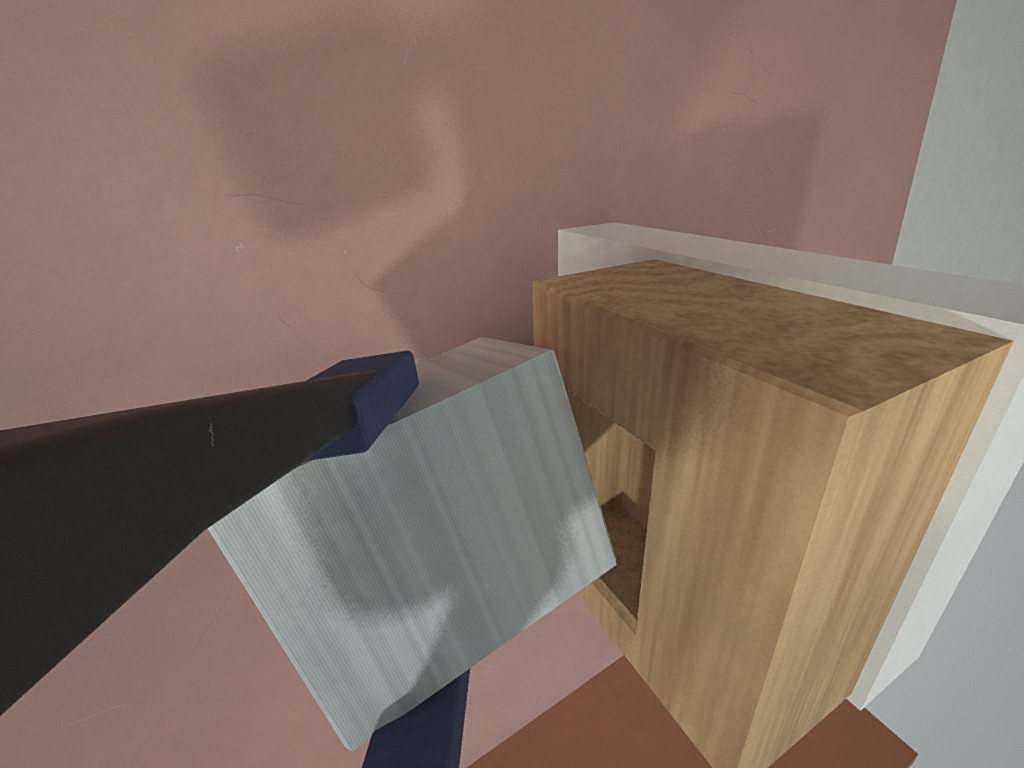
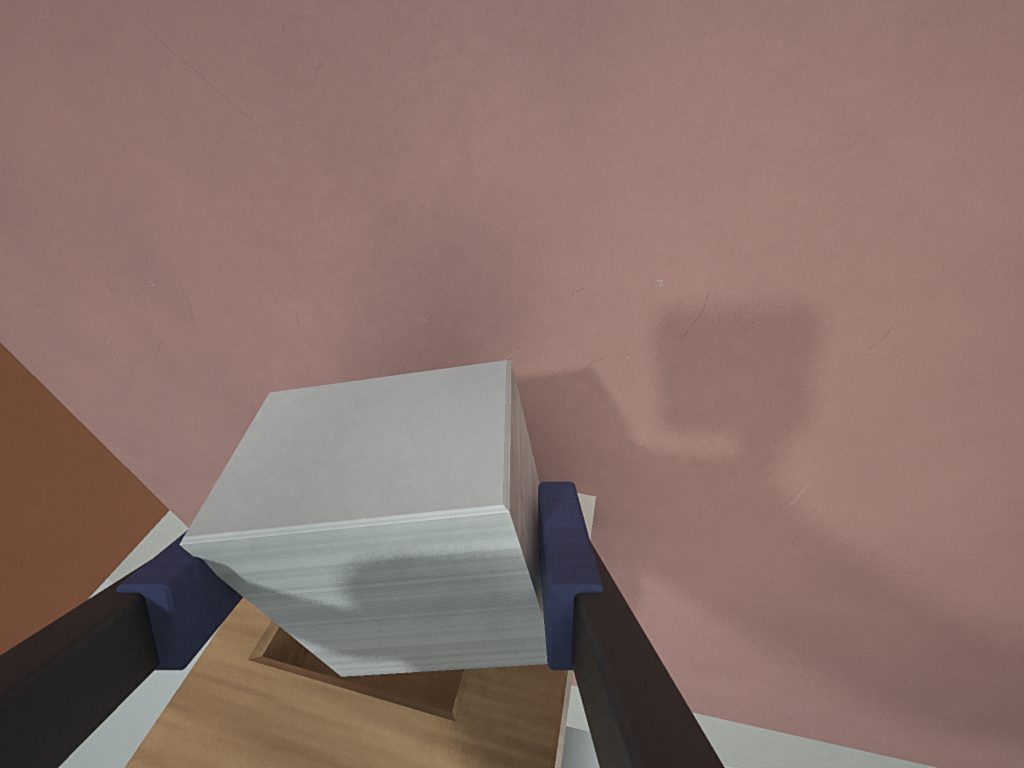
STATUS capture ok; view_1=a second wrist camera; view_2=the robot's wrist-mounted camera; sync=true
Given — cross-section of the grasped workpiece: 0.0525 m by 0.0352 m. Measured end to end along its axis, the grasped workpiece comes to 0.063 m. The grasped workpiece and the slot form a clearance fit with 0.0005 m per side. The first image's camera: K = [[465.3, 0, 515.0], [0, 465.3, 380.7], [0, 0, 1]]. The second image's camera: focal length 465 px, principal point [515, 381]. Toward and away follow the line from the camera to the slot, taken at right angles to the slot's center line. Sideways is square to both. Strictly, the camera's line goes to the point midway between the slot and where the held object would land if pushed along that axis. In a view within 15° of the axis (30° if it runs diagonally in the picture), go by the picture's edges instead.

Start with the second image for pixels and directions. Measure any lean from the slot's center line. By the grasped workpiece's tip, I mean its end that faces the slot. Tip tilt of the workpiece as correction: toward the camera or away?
As correction, the tip should be tilted 5° away from the camera.

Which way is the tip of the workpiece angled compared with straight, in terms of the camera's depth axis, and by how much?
Toward the camera, 5°

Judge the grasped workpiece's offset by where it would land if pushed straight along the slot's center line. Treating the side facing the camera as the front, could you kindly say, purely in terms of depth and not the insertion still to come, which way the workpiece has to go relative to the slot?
Toward the back

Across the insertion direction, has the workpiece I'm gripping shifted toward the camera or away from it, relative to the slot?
It has shifted toward the camera.

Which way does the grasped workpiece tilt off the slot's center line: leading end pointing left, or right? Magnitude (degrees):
Right, 9 deg

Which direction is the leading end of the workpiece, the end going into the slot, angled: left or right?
right

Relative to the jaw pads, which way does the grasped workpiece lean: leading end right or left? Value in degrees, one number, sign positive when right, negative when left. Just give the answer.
+10

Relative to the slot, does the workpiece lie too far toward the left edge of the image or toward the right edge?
It lies too far toward the right edge.

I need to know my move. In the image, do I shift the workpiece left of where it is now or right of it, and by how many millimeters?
Left of it, 18.8 mm

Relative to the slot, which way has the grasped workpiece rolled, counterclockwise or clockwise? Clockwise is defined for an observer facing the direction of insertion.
Counterclockwise

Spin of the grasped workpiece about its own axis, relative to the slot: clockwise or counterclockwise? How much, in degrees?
Counterclockwise, 13 deg

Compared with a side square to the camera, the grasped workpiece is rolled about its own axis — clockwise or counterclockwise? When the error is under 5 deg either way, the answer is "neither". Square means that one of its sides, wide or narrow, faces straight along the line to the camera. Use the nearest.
Clockwise

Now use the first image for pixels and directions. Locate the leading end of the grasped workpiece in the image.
[547, 441]

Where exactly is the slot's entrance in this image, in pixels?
[591, 502]

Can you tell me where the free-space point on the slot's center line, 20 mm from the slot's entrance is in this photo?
[526, 531]

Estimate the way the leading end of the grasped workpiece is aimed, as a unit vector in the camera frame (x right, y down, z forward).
[0.84, -0.40, 0.35]

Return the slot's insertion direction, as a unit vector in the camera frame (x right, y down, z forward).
[0.88, -0.24, 0.41]

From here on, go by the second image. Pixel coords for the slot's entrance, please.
[382, 609]

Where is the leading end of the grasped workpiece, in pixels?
[455, 596]

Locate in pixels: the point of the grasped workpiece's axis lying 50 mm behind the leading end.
[389, 482]

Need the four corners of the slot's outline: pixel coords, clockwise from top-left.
[330, 533], [491, 570], [450, 709], [259, 653]

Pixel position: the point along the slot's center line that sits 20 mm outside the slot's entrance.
[367, 575]

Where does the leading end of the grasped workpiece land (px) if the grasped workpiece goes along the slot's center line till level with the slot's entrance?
[458, 614]

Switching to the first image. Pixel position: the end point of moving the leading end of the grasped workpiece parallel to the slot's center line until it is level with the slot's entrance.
[585, 428]

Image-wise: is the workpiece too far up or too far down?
Too far up
